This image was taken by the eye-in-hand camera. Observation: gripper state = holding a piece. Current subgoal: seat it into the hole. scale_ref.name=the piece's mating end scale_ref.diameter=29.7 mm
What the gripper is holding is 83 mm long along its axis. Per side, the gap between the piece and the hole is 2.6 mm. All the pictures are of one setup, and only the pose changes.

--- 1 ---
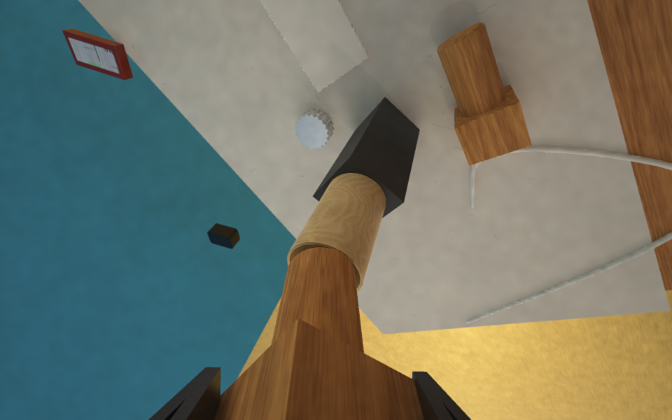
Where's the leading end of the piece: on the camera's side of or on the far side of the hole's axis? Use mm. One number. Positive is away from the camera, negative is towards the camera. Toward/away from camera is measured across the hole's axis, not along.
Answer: -6
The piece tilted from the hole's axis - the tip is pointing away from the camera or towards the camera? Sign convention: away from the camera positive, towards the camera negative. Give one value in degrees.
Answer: 17.7
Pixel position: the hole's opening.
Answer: (323, 271)
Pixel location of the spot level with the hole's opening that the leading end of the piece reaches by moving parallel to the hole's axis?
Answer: (325, 264)

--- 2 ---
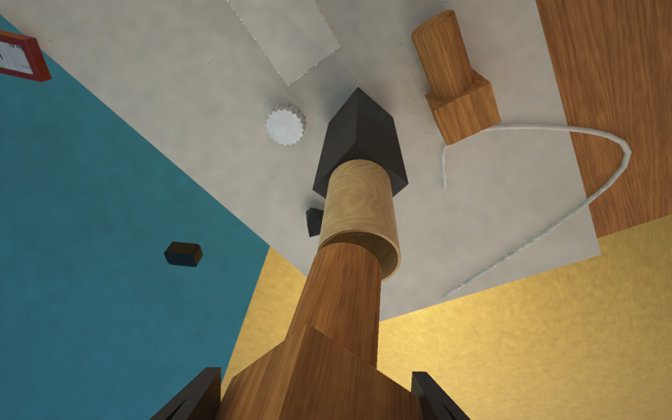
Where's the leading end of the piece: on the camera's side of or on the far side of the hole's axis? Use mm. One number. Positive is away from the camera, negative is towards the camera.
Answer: -1
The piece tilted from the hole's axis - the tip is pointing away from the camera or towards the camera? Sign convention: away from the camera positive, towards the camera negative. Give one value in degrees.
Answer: 7.4
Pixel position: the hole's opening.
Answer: (358, 260)
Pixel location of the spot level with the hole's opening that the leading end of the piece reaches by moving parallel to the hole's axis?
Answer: (347, 258)

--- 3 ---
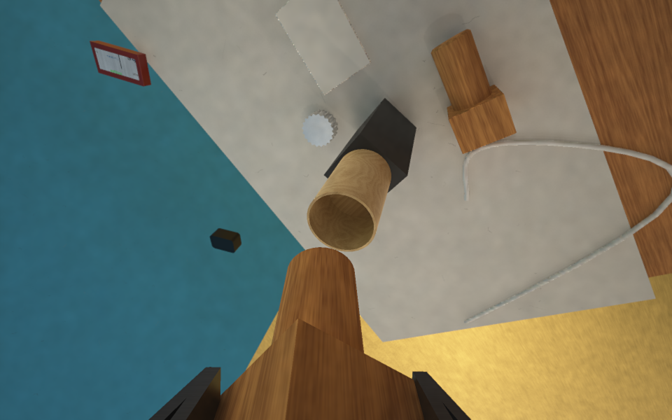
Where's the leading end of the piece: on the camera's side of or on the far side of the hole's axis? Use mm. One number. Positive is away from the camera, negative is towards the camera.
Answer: 5
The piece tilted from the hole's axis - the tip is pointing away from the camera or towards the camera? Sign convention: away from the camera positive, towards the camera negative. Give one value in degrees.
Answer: 12.0
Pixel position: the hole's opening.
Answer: (340, 223)
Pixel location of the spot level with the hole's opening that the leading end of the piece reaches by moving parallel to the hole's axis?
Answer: (340, 231)

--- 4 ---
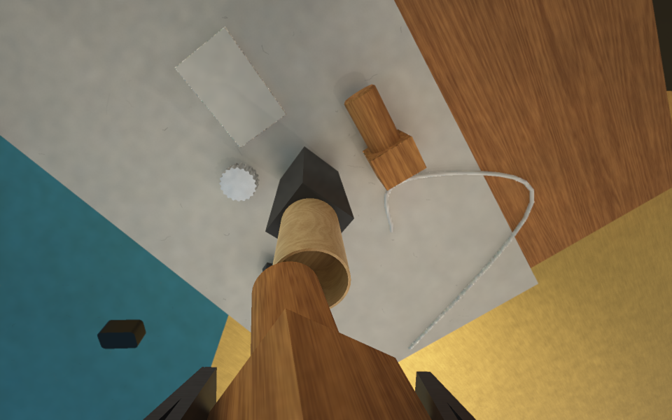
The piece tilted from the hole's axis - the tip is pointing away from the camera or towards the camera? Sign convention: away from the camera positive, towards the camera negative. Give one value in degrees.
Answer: 7.0
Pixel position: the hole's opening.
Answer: (310, 282)
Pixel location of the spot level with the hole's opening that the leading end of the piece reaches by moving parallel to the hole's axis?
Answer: (287, 283)

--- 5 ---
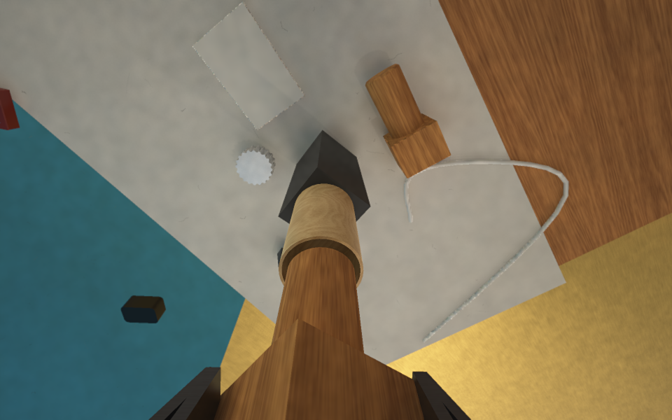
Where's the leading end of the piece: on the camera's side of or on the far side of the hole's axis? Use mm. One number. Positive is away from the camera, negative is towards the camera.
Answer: 0
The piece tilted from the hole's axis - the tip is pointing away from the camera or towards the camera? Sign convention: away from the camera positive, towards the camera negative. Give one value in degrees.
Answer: 0.0
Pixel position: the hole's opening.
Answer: (321, 272)
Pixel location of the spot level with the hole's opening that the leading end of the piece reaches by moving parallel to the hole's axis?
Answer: (321, 272)

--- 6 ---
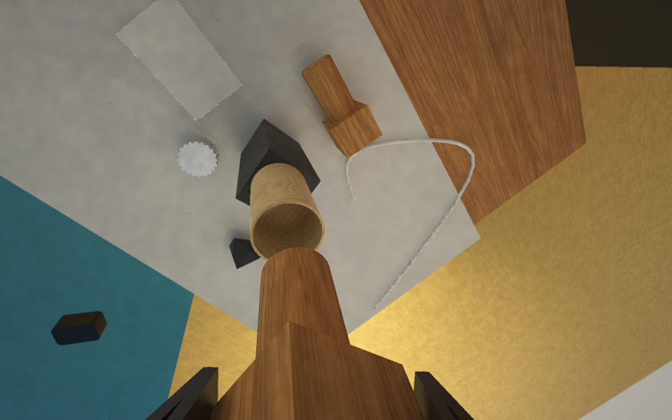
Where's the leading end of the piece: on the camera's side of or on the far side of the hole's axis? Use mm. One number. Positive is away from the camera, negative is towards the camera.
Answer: 5
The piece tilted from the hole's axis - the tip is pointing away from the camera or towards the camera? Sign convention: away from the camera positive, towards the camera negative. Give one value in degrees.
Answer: 0.6
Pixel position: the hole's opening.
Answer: (288, 234)
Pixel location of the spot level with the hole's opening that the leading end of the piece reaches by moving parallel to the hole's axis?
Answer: (289, 242)

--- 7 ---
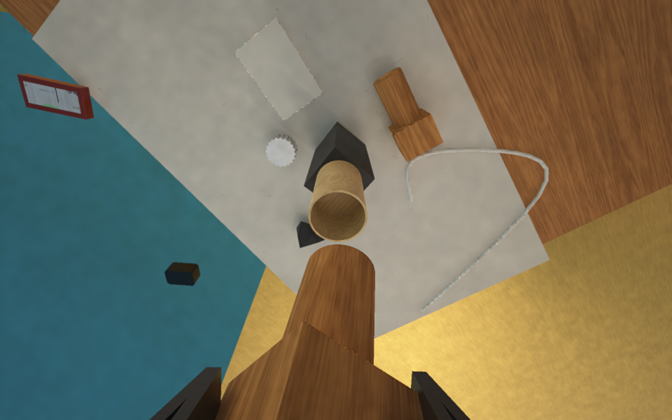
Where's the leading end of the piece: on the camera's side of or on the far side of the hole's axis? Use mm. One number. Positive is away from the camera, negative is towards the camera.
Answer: -7
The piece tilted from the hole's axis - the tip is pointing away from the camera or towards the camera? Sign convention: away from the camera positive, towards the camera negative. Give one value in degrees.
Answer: -2.0
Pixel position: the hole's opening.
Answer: (337, 217)
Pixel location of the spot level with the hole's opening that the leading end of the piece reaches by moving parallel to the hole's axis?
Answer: (341, 207)

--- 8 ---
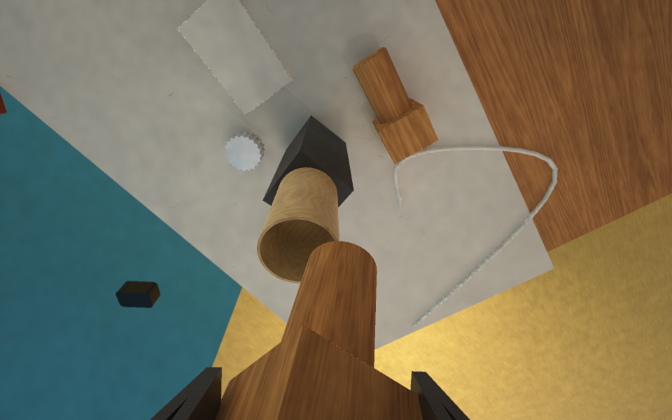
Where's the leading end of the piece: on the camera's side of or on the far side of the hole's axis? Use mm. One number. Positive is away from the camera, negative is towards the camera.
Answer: 0
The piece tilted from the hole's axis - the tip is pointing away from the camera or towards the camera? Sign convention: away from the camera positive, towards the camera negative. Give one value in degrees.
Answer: -3.6
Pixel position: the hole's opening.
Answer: (298, 252)
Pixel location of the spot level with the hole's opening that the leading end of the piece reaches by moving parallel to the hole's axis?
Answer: (341, 254)
